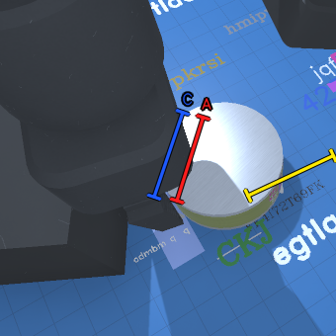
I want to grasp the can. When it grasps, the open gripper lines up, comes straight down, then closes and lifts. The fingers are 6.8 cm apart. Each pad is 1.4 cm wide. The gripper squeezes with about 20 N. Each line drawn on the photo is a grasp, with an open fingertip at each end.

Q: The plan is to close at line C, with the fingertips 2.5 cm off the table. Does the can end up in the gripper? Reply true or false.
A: false
